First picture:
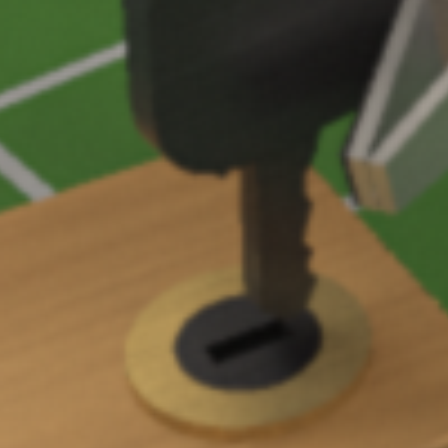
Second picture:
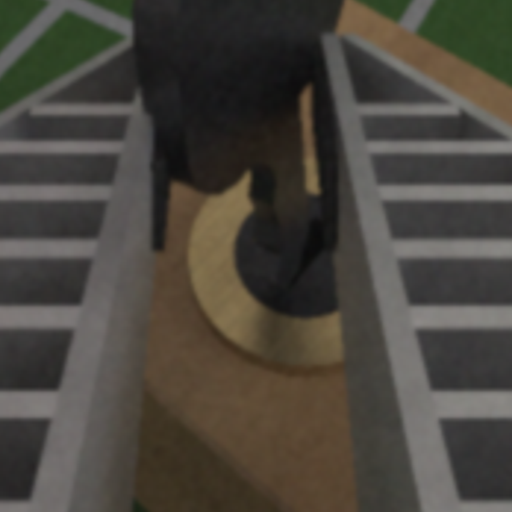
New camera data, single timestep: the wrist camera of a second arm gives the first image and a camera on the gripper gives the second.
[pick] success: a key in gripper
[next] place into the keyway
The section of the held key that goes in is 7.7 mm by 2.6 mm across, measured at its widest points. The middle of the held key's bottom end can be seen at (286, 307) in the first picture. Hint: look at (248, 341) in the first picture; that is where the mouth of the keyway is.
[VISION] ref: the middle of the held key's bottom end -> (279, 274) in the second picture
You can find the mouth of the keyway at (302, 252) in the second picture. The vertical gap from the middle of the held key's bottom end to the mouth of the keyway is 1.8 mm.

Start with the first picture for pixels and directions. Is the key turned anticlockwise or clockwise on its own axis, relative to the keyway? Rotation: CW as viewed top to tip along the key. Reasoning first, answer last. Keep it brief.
Across its tip, its midline runs from (276, 313) to (296, 302)
Matched to the keyway, that would run from (275, 312) to (298, 303)
So it's rolled about 10° anticlockwise
Answer: Anticlockwise
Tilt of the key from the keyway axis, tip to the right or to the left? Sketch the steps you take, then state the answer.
Tip at (286, 307)
30 mm back along its center line: (281, 46)
If it were straight, that would be at (266, 31)
The difference has a component of 13.4 px to the right
At about 11.94 px/mm, that's 13.4 / 11.94 = 1.1 mm
Its top leans asin(1.1 / 30) = 2° that way, so its tip points to the left
Answer: Left
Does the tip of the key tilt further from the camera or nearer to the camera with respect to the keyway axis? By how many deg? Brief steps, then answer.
Tip at (286, 307)
30 mm back along its center line: (281, 46)
If it were straight, that would be at (266, 31)
The difference has a component of 15.3 px nearer to the camera
At about 6.29 px/mm, that's 15.3 / 6.29 = 2.4 mm
Its top leans asin(2.4 / 30) = 5° that way, so its tip points further from the camera
Answer: Further, 5°
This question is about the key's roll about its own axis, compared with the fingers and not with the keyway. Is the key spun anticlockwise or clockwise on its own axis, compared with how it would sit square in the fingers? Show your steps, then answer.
Across its tip, its midline runs from (276, 313) to (296, 302)
Square in the fingers, that would run from (281, 316) to (291, 299)
So it's rolled about 30° clockwise
Answer: Clockwise
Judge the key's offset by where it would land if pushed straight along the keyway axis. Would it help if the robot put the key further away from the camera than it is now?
No
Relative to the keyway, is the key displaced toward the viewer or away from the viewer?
Away from the viewer
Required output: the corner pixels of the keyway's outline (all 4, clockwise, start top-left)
(202, 347), (280, 317), (294, 334), (215, 365)
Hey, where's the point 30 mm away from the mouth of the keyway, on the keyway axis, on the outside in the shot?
(224, 65)
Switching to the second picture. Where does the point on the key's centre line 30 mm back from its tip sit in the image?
(259, 32)
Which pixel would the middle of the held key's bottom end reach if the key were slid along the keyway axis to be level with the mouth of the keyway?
(279, 285)
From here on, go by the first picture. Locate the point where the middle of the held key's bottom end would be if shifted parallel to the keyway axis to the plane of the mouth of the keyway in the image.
(287, 322)
